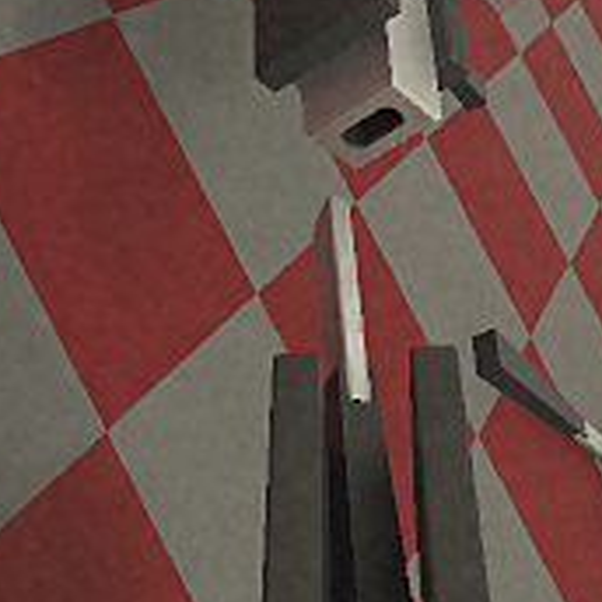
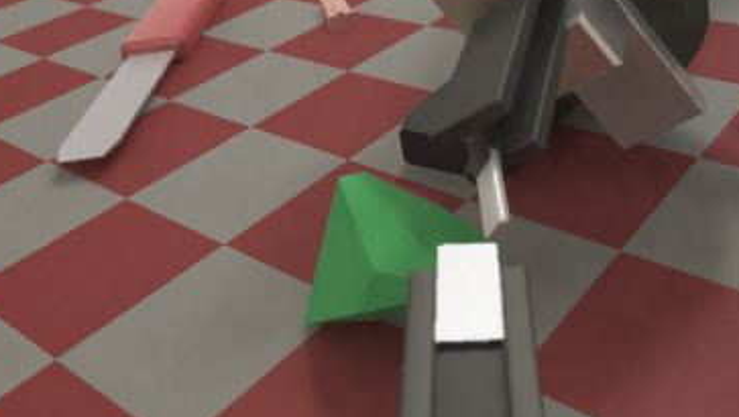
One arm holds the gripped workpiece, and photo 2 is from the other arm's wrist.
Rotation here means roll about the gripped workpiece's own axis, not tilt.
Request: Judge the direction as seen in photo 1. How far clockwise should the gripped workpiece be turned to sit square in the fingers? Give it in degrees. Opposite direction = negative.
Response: -19.7
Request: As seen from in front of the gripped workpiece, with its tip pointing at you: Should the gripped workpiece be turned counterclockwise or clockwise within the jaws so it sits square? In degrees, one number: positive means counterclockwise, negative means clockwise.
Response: -19.7
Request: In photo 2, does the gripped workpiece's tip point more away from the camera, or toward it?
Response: Toward
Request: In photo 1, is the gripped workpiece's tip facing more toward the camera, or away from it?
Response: Away
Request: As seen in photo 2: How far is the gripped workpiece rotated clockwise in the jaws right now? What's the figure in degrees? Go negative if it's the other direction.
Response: -19.7
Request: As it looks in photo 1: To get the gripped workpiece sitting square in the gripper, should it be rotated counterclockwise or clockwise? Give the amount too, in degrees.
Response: 19.7° counterclockwise
